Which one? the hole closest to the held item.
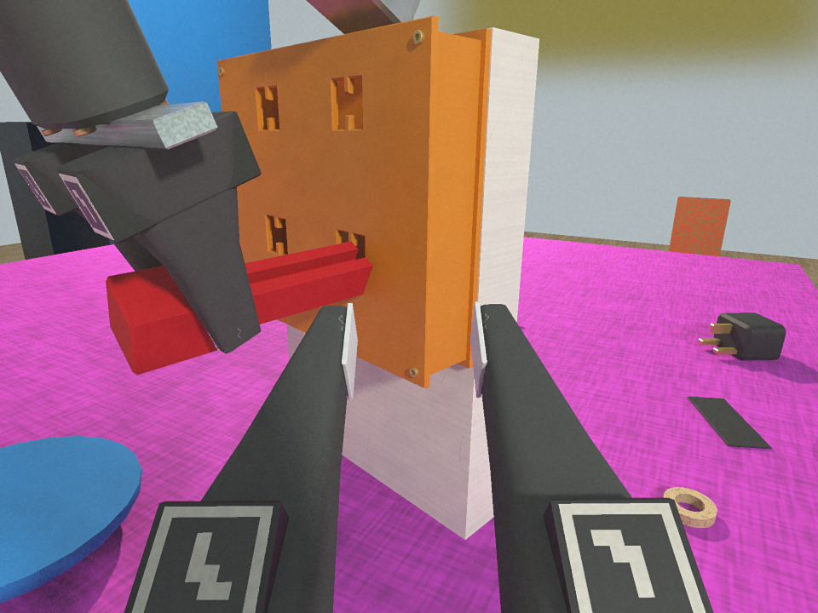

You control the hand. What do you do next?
Swing the held item's tail end 3° closer to the camera, pivoting on its tip. Roll it 29° counterclockwise, as seen from its tail end. Move the held item 5.8 mm up in the image and 3.7 mm farther from the camera. Then guide it straight in.

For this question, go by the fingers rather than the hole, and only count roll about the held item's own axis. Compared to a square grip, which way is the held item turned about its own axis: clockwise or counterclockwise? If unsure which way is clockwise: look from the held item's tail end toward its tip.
clockwise
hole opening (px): (350, 254)
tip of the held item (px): (357, 268)
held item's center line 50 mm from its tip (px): (242, 296)
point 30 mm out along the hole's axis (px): (287, 266)
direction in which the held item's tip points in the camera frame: [0.74, -0.25, 0.62]

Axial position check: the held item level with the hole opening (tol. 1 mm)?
yes
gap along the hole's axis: 0.8 mm
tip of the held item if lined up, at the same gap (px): (349, 255)
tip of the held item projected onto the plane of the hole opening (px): (358, 267)
